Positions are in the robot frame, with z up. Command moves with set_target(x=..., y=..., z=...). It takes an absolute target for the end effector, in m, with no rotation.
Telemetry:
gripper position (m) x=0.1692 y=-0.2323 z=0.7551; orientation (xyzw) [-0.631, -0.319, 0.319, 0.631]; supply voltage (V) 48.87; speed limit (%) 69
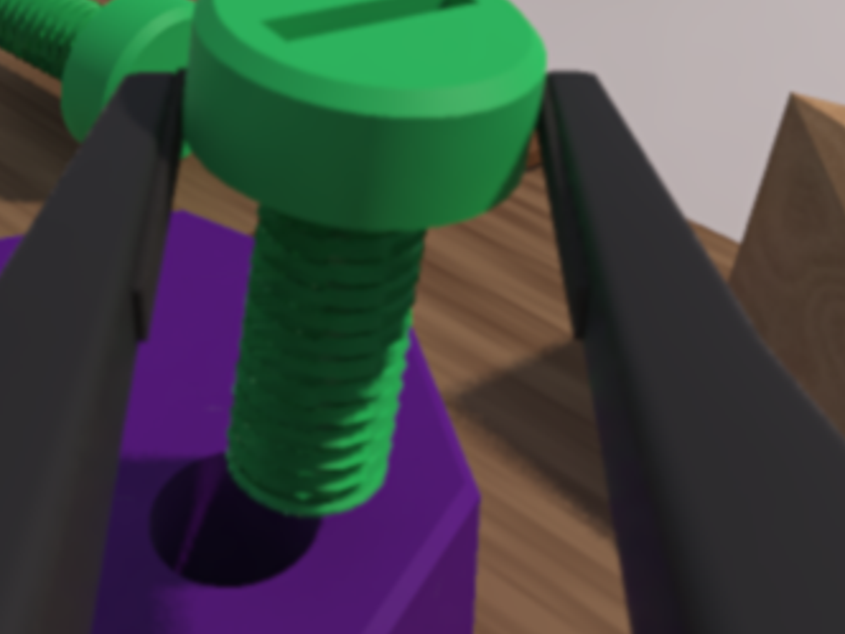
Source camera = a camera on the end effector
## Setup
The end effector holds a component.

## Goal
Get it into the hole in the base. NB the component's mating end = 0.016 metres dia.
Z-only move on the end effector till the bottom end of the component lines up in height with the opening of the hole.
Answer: set_target(x=0.1692, y=-0.2323, z=0.7478)

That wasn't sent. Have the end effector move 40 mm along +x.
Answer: set_target(x=0.2092, y=-0.2323, z=0.7551)
